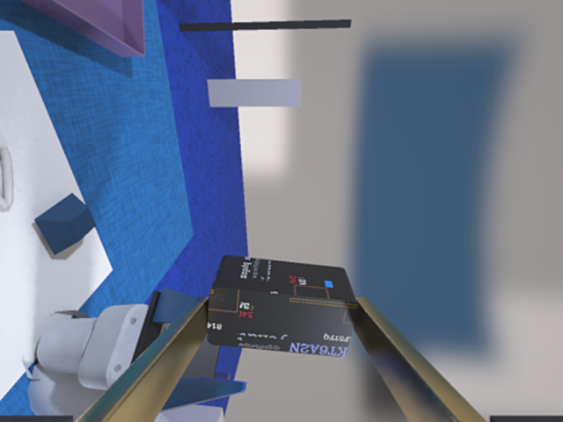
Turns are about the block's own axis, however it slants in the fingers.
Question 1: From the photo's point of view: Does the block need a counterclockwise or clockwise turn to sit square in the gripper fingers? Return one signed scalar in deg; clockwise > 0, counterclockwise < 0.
-7
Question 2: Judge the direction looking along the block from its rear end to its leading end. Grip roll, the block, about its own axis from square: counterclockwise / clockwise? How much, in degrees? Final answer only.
Clockwise, 7°
